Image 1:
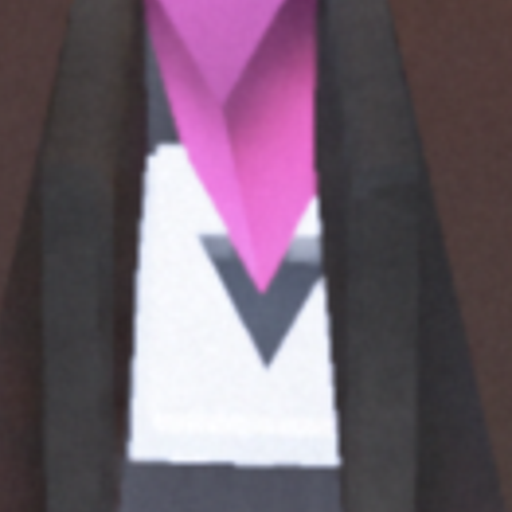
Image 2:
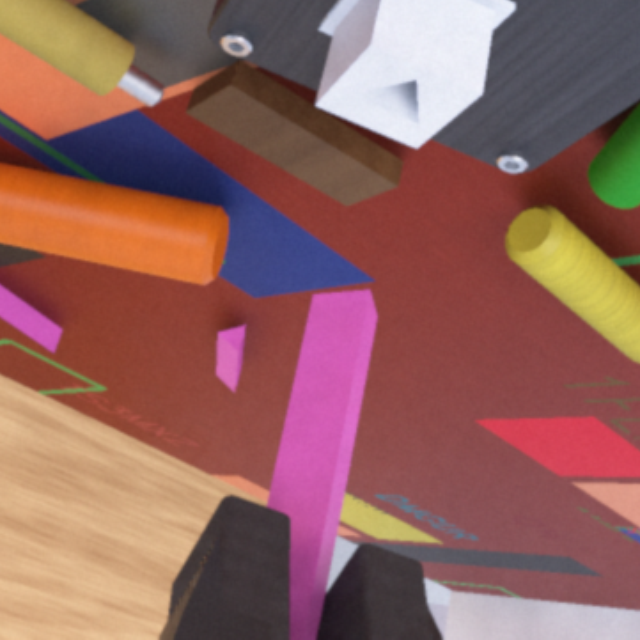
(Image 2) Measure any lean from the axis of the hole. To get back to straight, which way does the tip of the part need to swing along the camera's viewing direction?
Away from the camera
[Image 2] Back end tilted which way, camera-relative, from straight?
Away from the camera.
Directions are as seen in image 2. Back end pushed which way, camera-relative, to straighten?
Toward the camera.
